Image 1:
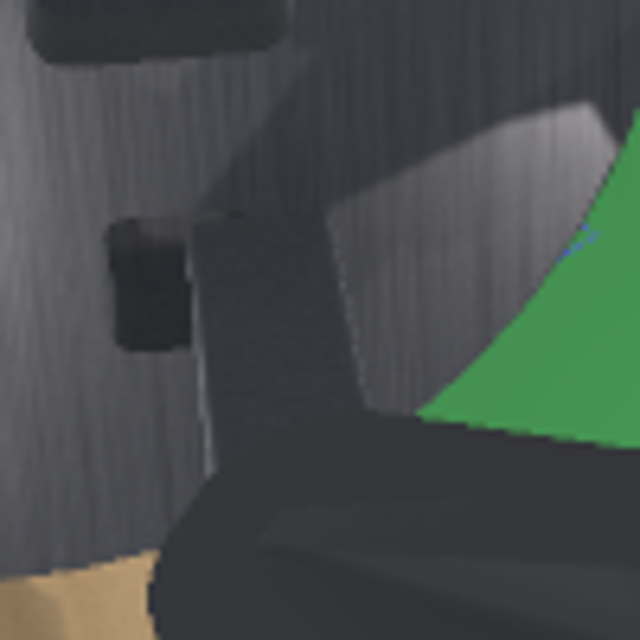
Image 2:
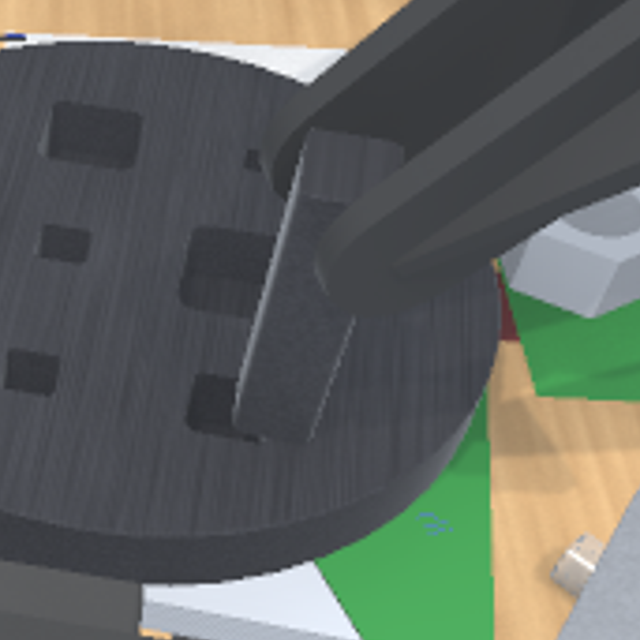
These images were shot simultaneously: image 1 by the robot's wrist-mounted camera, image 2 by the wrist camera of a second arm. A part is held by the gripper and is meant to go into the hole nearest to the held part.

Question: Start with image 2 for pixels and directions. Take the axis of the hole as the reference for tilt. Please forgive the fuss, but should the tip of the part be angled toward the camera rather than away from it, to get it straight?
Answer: Yes
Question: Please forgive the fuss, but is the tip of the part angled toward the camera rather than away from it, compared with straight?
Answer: No
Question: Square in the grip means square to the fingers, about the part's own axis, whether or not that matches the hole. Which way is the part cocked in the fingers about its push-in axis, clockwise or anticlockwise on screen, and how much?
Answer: clockwise, 27.4°
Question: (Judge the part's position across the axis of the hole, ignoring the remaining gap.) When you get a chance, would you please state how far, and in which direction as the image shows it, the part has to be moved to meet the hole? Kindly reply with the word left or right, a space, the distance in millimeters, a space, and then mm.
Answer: left 6.3 mm
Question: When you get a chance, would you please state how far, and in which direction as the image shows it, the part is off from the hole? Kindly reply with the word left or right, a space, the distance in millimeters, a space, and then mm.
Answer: right 6.3 mm
